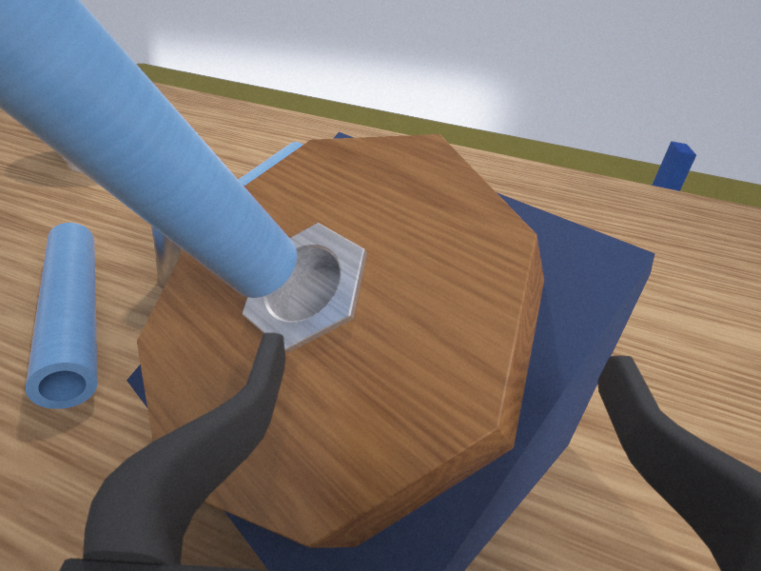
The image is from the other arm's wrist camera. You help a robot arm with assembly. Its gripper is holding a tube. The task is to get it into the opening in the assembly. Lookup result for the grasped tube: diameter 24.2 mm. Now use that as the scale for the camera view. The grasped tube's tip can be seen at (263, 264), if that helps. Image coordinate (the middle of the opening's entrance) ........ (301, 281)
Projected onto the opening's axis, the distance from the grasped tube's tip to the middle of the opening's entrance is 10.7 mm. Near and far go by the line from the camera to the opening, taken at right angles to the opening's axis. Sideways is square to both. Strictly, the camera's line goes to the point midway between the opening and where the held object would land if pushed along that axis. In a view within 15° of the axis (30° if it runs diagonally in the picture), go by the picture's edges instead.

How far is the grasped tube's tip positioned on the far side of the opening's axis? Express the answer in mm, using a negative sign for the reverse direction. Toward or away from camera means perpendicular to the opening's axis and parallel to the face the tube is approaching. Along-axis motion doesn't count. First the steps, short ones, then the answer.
Leading end at (263, 264), opening at (301, 281)
Gap along the axis ≈ 10.7 mm
Pushed straight in, it lands at (280, 279)
Its miss has a component of 16.8 px away from the camera
Scale that way ≈ 2.15 px/mm
Offset = 16.8 / 2.15 = 7.8 mm
Final answer: 7.8
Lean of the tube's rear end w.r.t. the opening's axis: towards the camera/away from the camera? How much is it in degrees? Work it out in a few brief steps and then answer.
If it were straight, the tube would be seen about 47° from end-on
It's seen about 44° from end-on
Its rear end leans 47 - 44 = 3° towards the camera, so its leading end points away from the camera
Final answer: Towards, 3°
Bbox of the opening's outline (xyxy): [266, 246, 338, 319]
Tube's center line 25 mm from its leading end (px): (217, 221)
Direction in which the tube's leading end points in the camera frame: [0.31, 0.45, 0.84]
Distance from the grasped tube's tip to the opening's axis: 8.8 mm
